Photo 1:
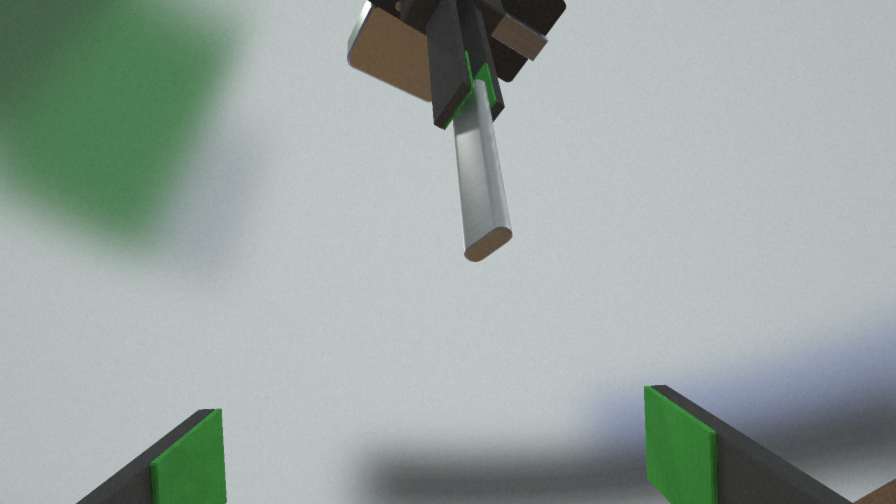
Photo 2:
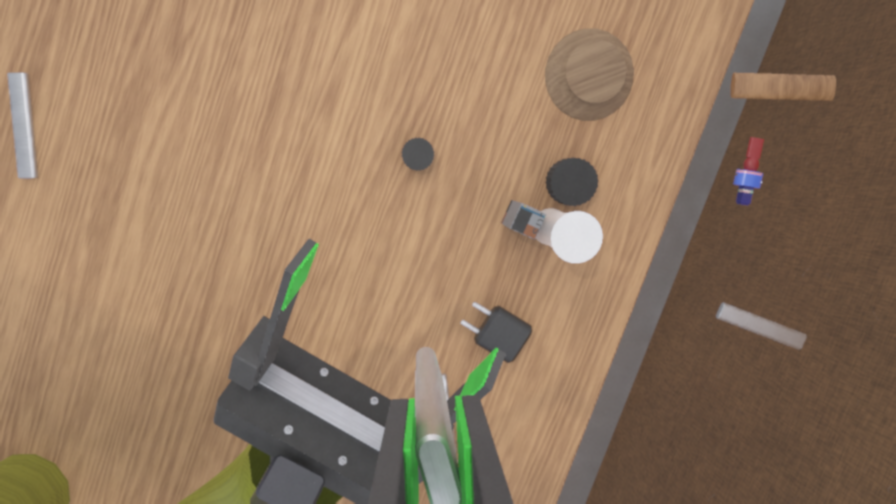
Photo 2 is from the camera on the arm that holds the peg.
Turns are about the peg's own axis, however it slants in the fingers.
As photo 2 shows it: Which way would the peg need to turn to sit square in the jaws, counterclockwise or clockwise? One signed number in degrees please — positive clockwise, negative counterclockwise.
14
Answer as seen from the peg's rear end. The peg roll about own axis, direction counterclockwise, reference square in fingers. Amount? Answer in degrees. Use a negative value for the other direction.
14
